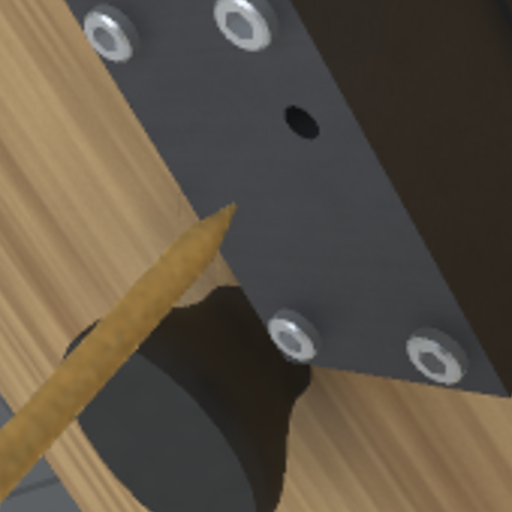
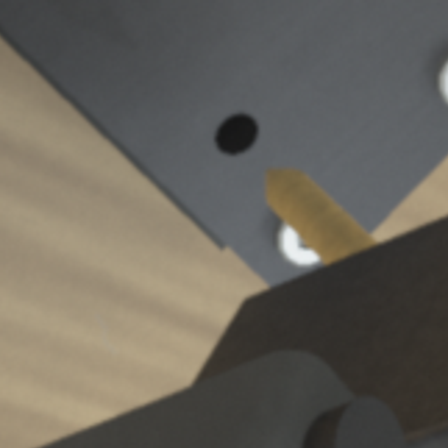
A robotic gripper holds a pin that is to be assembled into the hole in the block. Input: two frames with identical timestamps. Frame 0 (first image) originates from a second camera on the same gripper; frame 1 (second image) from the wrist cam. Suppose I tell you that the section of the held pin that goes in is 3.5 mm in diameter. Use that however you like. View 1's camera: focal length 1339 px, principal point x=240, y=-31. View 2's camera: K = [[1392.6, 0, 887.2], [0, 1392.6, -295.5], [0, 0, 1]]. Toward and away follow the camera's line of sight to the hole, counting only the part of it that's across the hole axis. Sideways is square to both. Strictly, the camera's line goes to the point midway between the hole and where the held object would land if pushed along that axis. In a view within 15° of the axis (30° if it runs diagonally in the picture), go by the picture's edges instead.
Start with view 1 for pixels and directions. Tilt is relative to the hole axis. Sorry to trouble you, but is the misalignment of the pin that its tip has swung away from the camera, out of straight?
Yes
